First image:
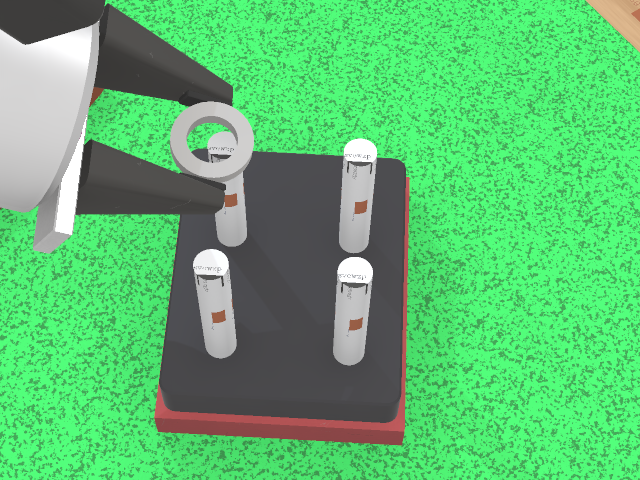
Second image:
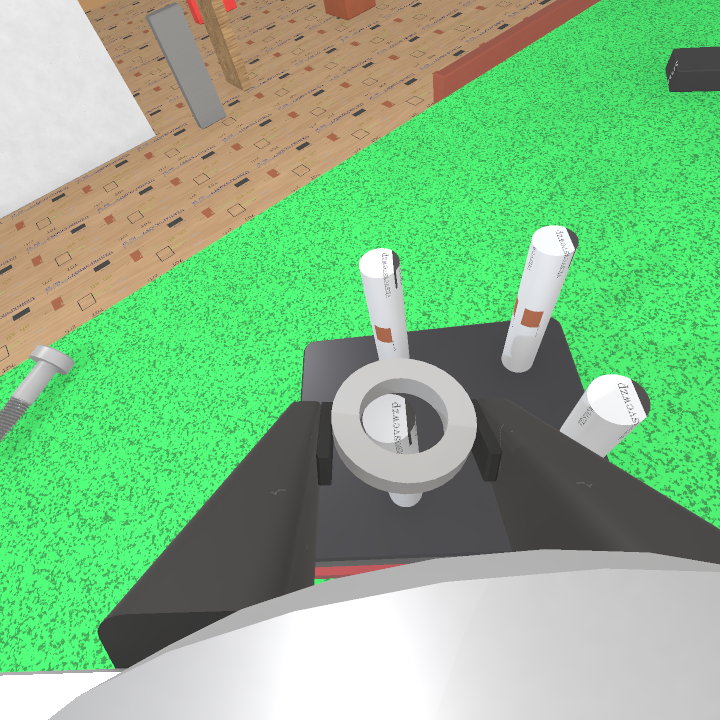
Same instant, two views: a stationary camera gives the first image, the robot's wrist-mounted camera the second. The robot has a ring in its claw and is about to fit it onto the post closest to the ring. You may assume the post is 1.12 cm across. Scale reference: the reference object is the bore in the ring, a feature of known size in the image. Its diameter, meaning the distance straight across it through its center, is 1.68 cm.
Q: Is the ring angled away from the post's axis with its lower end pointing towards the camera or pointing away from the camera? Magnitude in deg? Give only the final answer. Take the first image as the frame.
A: away, 10°
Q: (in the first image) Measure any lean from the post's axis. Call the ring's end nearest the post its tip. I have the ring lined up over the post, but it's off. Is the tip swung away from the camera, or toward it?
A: Away from the camera.
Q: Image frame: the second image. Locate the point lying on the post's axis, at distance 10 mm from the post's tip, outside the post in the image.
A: [383, 396]
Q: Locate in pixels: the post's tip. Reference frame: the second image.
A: [388, 417]
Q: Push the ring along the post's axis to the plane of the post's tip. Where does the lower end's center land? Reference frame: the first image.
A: [212, 151]
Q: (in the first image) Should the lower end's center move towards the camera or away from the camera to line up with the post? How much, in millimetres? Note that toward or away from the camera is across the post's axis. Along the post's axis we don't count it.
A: away, 2 mm
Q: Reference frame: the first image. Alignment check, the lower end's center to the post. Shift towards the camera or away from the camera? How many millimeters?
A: away, 2 mm
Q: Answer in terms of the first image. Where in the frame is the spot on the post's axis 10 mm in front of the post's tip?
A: [222, 127]
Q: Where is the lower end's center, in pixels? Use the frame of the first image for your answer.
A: [211, 145]
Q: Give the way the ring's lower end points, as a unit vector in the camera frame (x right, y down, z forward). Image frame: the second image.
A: [0.00, 0.64, 0.77]
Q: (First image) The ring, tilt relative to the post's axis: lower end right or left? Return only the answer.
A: left
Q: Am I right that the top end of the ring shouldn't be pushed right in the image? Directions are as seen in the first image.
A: Yes
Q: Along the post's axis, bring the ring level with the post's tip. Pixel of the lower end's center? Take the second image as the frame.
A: [402, 433]
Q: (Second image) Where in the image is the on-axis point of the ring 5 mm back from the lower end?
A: [403, 414]
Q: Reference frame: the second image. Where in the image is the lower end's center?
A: [401, 427]
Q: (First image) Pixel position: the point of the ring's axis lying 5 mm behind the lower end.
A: [212, 139]
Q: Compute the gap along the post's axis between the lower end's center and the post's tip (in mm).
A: 3 mm
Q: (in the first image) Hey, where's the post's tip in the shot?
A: [224, 145]
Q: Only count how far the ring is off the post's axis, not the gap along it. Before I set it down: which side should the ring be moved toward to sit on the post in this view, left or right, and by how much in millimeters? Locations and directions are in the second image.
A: Left, 2 millimeters
